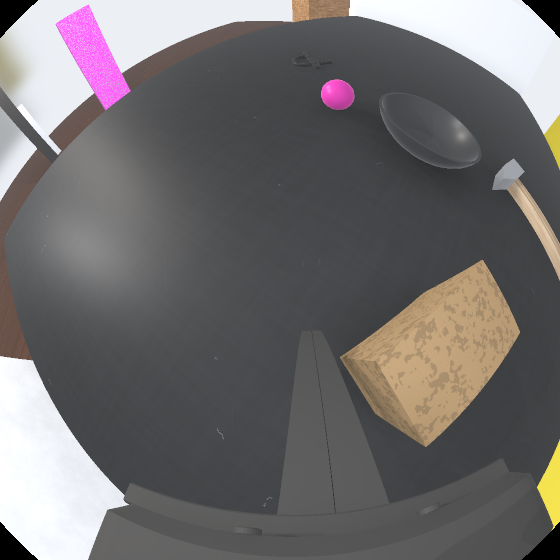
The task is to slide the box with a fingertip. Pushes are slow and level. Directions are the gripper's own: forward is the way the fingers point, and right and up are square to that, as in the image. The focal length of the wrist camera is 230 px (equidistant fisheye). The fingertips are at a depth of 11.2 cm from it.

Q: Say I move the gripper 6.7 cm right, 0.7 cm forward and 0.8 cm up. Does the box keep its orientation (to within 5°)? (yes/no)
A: no

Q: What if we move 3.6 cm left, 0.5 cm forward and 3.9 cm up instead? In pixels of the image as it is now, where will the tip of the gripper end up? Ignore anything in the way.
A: [234, 257]
